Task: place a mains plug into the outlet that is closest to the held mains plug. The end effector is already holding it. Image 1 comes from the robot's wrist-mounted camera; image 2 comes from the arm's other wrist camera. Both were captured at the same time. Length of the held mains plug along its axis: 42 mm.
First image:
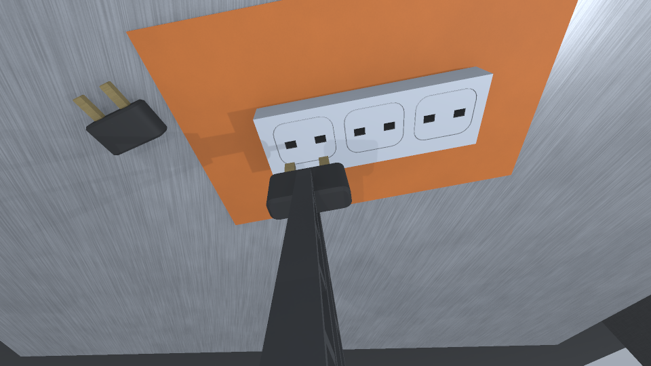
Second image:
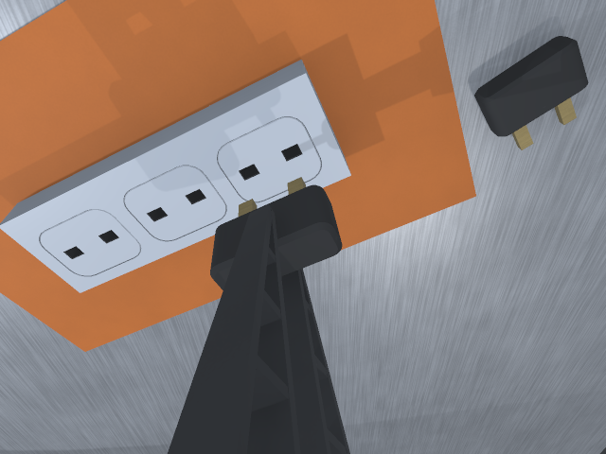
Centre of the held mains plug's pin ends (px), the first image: x=307, y=161
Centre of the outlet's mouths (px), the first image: x=305, y=142
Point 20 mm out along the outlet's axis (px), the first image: x=306, y=156
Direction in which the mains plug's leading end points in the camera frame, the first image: [-0.09, -0.61, 0.79]
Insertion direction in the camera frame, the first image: [-0.10, -0.61, 0.79]
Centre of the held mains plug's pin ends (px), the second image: x=271, y=193
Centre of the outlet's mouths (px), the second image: x=270, y=162
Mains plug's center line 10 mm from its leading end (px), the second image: x=272, y=208
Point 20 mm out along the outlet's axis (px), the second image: x=271, y=185
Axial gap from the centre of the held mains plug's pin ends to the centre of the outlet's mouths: 26.7 mm
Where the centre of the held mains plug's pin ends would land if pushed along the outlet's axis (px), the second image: x=270, y=162
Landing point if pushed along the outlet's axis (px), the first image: x=305, y=142

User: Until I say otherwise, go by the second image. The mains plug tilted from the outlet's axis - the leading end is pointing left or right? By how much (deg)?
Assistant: 0 deg

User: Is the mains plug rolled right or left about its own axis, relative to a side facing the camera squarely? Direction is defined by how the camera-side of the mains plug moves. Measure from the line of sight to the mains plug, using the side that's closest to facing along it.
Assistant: Left

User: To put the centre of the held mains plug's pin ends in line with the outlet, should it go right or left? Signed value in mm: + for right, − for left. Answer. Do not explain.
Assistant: 0.0

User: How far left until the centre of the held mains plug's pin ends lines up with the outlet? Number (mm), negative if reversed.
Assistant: 0.0
